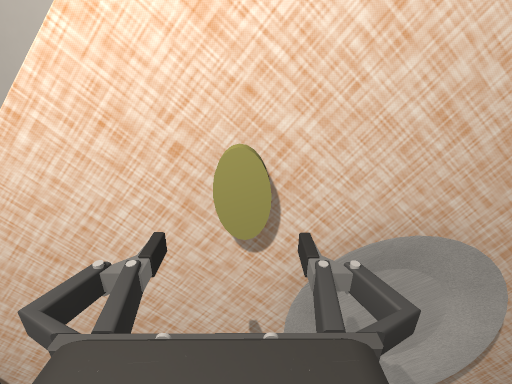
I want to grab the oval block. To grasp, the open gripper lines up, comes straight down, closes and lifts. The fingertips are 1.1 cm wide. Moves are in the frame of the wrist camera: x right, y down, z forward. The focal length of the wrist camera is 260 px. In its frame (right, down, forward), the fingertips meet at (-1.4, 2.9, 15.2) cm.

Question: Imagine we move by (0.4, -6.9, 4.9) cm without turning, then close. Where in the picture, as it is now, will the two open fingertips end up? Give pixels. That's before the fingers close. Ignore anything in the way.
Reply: (194, 140) and (293, 141)

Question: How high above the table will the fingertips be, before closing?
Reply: 0.6 cm

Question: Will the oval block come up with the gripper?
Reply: No
